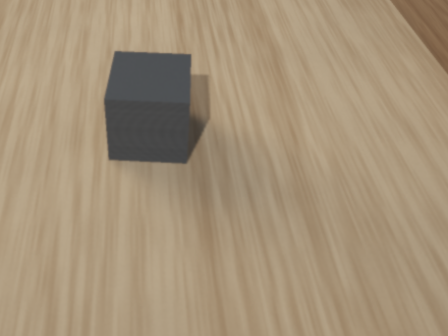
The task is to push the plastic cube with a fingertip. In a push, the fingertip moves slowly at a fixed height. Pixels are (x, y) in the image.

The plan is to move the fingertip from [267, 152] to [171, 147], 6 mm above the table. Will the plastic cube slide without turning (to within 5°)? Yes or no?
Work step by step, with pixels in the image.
In the image, it goes mostly left.
The center of mass is at [150, 106]. Projected to the push's height, it's at [150, 123].
The push's line passes below the center of mass.
Pushing left, below the center of mass, turns it clockwise.
Answer: No
